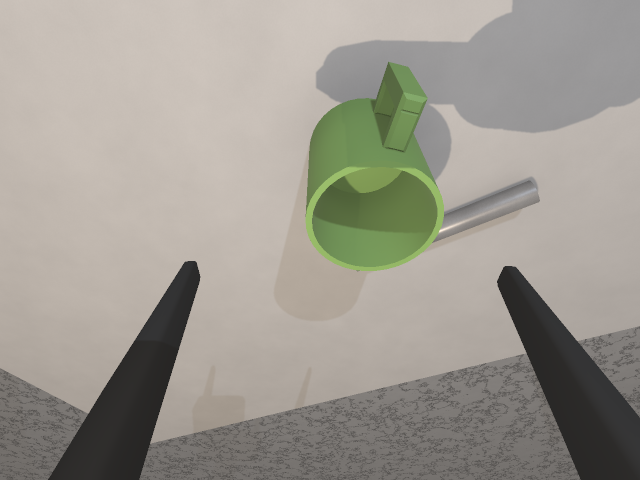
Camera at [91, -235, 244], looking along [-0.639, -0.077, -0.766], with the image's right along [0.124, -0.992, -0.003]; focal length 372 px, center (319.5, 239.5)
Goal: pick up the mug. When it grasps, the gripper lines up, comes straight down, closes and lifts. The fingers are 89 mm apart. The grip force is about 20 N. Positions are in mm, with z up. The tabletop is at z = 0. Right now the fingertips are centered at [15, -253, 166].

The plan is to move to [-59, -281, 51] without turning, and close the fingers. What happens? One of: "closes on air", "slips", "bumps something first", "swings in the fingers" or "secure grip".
slips

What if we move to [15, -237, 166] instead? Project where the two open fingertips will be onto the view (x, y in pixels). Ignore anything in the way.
[145, 264] and [450, 269]

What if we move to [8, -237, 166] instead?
[147, 281] and [440, 285]

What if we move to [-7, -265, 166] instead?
[241, 319] and [506, 323]

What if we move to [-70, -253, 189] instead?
[202, 463] and [428, 465]

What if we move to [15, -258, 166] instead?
[218, 271] and [518, 276]

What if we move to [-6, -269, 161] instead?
[255, 304] and [513, 308]

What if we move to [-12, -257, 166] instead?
[217, 325] and [478, 329]

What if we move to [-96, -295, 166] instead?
[305, 436] and [484, 439]
